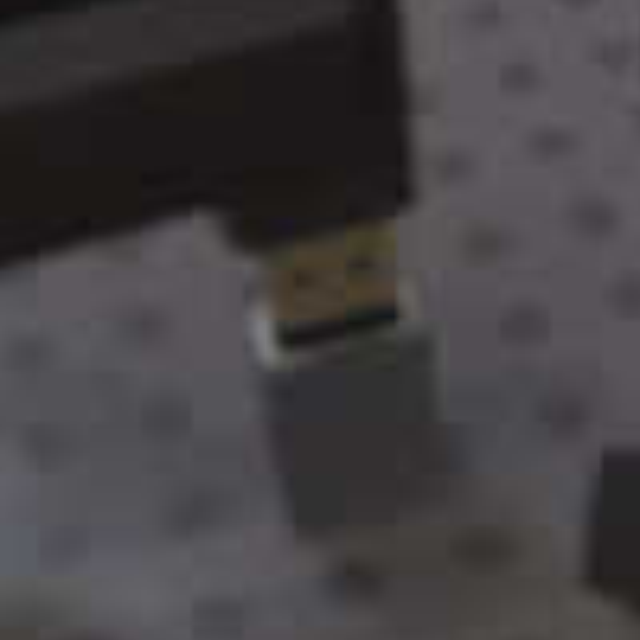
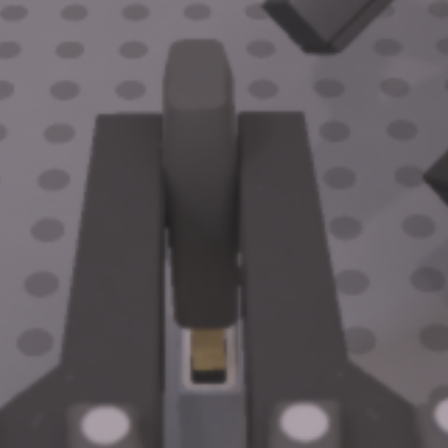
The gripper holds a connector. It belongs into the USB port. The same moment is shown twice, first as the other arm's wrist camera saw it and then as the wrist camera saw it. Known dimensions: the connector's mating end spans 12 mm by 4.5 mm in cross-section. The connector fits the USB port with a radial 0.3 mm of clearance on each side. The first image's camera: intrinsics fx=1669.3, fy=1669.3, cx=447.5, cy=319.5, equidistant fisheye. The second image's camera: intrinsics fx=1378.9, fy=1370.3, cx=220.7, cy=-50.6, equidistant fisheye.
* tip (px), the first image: (331, 298)
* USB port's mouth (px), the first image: (335, 319)
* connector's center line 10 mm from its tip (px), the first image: (319, 221)
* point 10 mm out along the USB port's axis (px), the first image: (326, 245)
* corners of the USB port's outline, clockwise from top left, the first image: (263, 316), (392, 284), (408, 322), (277, 356)
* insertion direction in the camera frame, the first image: [0.03, 0.66, 0.75]
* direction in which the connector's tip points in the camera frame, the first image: [0.05, 0.67, 0.74]
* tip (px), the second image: (208, 338)
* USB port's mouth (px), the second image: (208, 350)
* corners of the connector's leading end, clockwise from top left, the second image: (192, 307), (223, 306), (225, 370), (193, 370)
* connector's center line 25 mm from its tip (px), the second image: (203, 220)
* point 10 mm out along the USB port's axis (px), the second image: (208, 305)
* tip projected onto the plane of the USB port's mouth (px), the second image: (208, 351)
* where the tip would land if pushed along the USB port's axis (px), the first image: (334, 320)
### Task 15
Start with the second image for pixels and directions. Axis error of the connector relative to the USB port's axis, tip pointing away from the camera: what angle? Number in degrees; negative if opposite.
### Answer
+1
